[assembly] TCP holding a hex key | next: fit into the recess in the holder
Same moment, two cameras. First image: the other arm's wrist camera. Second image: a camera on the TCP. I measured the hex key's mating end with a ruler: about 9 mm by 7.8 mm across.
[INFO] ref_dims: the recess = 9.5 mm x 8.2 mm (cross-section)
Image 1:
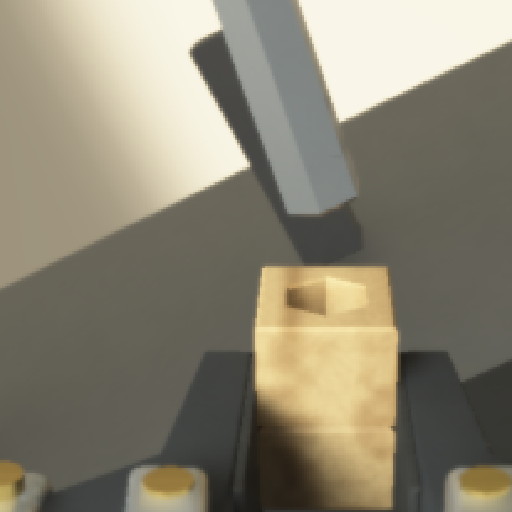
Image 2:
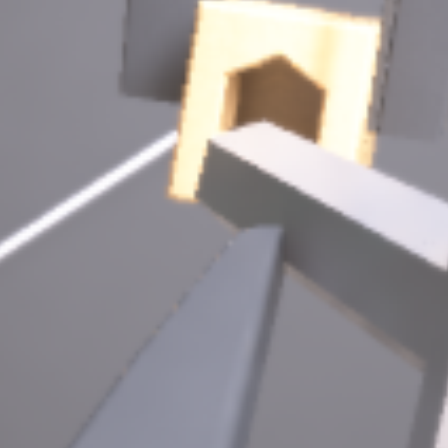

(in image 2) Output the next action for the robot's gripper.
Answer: Swing the hex key's tail end 18 degrees left, pivoting on its tip. Twist it 5 degrees counterclockwise, as seen from its tail end. Move the hex key 0.6 mm right and 4.4 mm up in the image. Then push it straight in.
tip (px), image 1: (325, 201)
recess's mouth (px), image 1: (326, 295)
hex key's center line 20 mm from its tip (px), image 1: (267, 33)
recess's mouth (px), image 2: (270, 112)
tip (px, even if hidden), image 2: (247, 177)
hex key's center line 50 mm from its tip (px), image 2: (403, 268)
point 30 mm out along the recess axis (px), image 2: (219, 137)
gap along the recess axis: 9.4 mm
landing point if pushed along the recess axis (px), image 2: (262, 167)
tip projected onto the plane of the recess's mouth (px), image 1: (325, 278)
